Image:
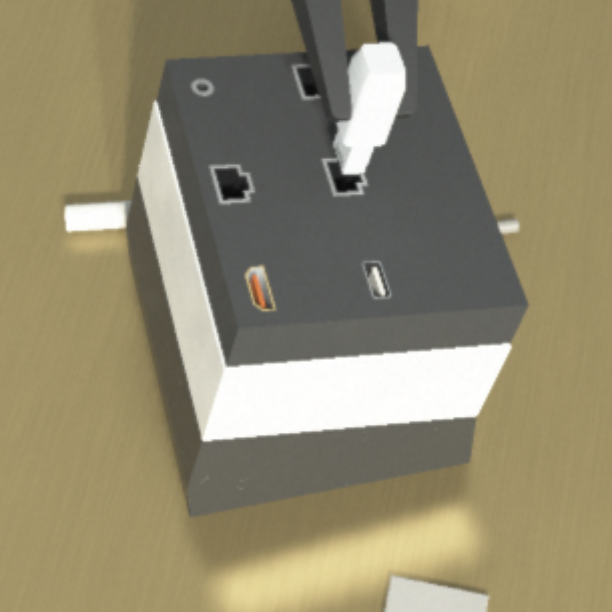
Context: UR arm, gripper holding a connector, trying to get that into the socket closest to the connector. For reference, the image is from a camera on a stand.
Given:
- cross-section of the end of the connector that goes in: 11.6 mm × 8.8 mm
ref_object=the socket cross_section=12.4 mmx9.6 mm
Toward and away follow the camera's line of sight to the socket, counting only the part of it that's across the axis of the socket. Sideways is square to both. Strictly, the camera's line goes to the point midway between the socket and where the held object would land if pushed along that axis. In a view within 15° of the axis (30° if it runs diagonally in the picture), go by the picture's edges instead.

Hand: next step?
It's lined up and straight, so slide it straight in.
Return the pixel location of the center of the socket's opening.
(342, 176)
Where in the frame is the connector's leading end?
(348, 159)
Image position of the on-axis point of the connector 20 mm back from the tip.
(362, 117)
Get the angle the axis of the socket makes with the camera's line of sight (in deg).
41 degrees
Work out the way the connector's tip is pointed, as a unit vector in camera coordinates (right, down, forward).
[-0.11, 0.66, 0.74]
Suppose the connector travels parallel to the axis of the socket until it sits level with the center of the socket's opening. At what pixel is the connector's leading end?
(342, 175)
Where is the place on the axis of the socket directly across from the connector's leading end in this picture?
(348, 160)
